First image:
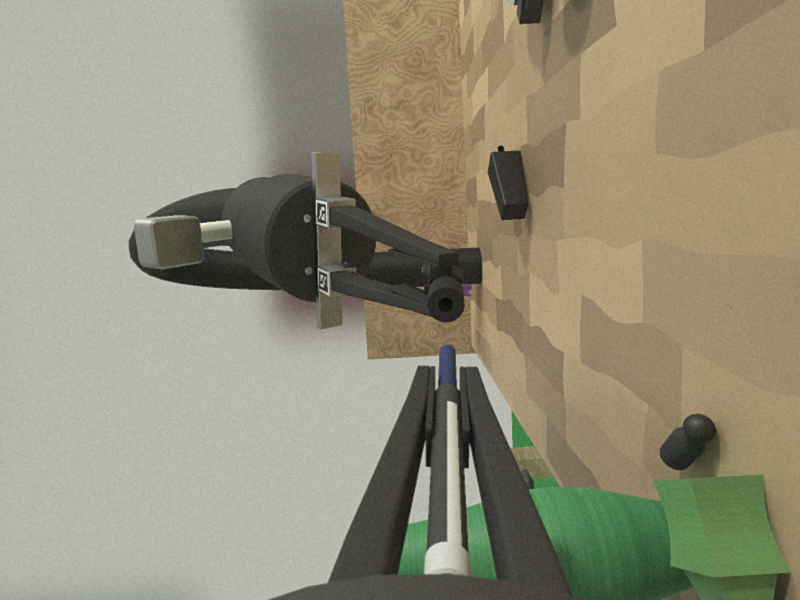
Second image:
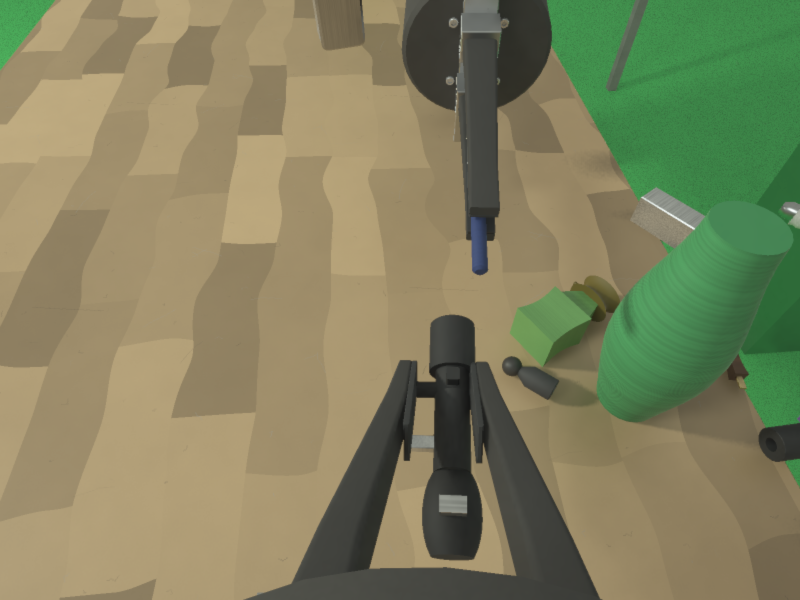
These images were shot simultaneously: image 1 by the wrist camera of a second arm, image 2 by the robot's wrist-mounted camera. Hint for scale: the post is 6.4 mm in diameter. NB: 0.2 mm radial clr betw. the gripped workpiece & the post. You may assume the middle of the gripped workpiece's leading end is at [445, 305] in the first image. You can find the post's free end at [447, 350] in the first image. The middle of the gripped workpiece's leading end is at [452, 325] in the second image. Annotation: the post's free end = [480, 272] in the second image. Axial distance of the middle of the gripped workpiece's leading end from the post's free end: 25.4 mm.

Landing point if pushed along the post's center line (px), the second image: [452, 270]
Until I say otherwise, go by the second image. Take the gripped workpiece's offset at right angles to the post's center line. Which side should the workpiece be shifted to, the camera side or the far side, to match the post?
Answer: The far side, 2 mm.
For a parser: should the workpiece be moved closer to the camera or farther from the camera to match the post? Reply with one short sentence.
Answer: It should be moved farther from the camera.
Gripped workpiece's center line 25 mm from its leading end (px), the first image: [446, 289]
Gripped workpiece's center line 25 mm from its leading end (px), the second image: [452, 388]
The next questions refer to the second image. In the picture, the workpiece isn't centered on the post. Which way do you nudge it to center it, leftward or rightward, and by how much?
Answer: Rightward, 11 mm
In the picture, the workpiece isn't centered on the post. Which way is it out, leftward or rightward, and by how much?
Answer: Leftward, 11 mm
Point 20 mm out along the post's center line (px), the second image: [481, 315]
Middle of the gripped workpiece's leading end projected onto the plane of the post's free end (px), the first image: [445, 324]
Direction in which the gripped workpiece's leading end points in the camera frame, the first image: [-0.09, 0.29, -0.95]
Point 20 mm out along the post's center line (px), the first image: [447, 333]
